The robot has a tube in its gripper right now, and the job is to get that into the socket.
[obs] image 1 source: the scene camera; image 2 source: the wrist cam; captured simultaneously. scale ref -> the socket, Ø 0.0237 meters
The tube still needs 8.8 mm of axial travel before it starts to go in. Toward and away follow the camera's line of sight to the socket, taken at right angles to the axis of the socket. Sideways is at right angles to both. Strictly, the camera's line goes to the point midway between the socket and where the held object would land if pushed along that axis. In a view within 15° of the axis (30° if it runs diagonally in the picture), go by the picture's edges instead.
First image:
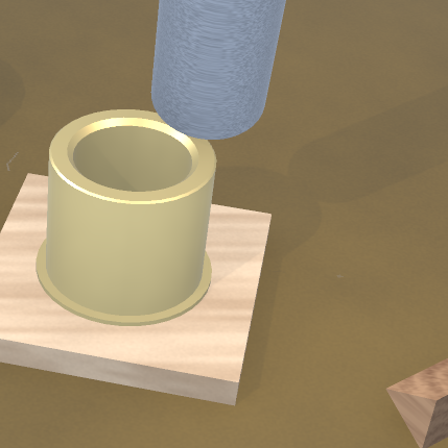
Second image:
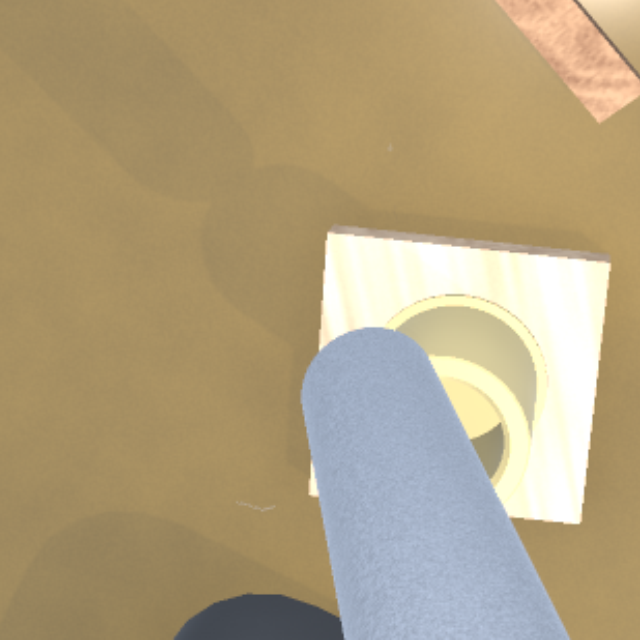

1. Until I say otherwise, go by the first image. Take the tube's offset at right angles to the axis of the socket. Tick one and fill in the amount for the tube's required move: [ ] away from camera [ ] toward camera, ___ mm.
Toward camera, 10.0 mm

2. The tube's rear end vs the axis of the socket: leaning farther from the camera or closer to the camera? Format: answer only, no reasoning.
Closer

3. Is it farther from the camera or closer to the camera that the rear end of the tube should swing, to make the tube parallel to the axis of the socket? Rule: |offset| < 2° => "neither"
Farther

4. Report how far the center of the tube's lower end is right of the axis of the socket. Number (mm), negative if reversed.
13.7
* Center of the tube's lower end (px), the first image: (208, 95)
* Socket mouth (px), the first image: (133, 153)
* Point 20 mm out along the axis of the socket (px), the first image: (140, 64)
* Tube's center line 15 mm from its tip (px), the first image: (215, 42)
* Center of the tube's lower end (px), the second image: (369, 391)
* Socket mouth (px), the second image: (437, 444)
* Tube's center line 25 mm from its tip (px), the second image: (390, 451)
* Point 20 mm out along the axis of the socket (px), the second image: (422, 497)
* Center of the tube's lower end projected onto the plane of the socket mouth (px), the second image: (378, 372)
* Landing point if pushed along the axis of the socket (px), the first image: (203, 132)
